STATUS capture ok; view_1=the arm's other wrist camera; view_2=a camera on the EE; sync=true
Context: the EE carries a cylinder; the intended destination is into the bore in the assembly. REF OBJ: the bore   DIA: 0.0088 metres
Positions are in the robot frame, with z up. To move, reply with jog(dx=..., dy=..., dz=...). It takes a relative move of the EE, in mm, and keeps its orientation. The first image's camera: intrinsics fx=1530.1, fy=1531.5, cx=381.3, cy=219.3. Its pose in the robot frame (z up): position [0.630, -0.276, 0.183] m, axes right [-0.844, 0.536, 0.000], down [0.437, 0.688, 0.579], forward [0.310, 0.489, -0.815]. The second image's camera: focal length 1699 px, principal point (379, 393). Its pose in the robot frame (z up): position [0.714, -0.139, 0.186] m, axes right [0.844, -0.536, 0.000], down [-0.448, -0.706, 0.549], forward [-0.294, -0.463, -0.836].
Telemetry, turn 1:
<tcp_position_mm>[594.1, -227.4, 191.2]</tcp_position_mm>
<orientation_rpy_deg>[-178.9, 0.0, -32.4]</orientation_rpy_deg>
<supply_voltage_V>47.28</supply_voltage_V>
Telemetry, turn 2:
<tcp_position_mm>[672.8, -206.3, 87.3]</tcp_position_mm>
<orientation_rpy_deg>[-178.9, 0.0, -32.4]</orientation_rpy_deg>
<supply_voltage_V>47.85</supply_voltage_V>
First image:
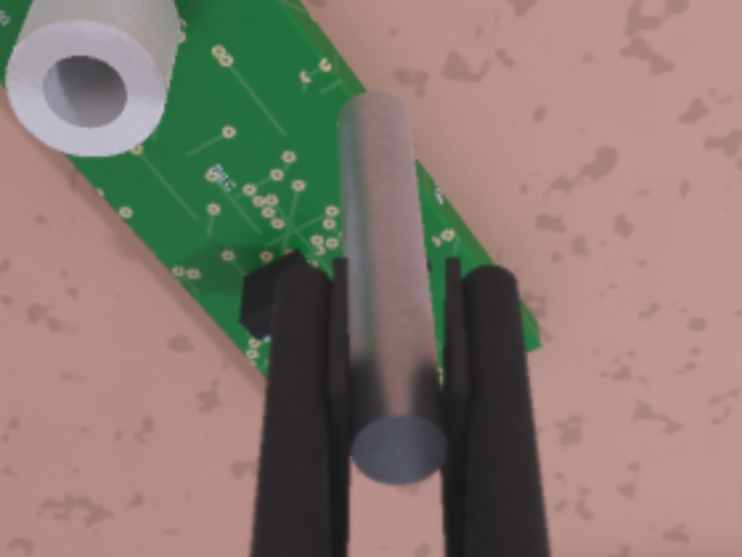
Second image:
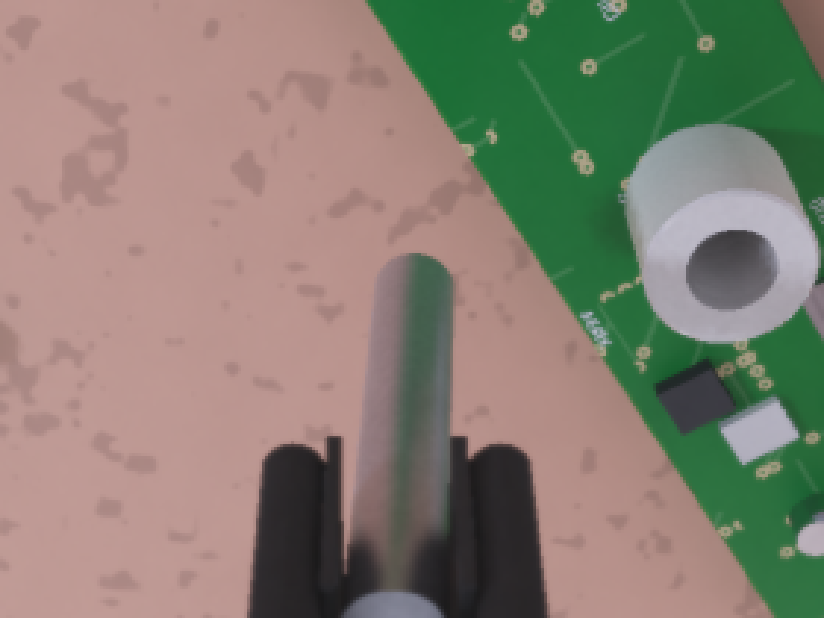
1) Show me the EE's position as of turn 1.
[594.1, -227.4, 191.2]
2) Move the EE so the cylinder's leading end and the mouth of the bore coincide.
jog(dx=25.1, dy=-16.8, dz=-4.9)
